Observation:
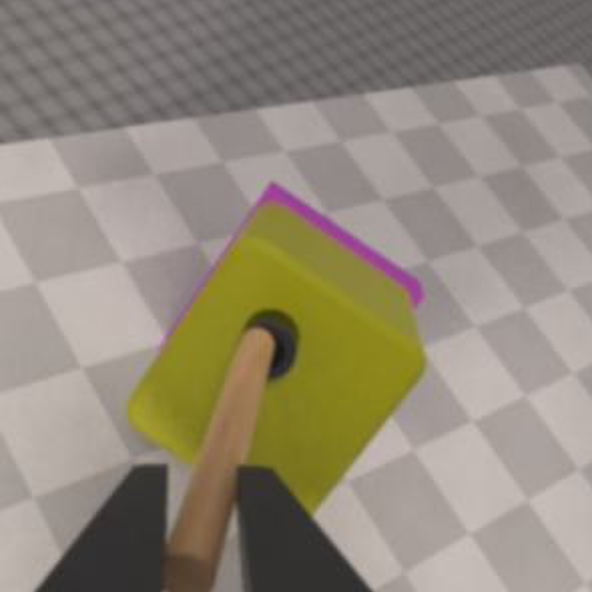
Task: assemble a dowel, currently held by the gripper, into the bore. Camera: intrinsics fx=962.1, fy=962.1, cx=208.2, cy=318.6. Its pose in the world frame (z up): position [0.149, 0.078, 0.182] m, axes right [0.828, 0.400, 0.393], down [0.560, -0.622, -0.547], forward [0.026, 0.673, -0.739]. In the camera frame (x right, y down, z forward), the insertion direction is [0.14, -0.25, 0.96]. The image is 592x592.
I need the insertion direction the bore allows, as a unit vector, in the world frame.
[0.00, 0.86, -0.51]

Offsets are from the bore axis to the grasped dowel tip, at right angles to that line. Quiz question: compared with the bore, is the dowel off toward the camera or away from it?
Toward it

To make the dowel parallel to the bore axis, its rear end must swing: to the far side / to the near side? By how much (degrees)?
Near side, 3°

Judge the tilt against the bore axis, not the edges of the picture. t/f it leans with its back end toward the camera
false

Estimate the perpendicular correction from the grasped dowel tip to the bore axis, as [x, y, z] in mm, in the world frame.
[3.0, -1.6, -2.7]

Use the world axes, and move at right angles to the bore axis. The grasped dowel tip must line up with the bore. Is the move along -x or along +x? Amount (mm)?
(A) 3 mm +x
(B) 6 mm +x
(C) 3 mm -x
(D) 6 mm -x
A

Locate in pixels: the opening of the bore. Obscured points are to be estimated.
(266, 352)

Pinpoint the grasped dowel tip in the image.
(256, 344)

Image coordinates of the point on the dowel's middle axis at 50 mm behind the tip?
(214, 484)

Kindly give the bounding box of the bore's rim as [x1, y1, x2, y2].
[247, 334, 285, 370]

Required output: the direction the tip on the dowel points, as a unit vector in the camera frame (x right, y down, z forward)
[0.15, -0.30, 0.94]

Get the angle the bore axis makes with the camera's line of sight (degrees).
17°

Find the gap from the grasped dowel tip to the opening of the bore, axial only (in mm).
10 mm

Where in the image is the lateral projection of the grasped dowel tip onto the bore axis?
(261, 369)

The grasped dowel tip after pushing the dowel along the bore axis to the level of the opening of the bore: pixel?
(262, 328)

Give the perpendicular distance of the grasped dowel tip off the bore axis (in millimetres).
4 mm
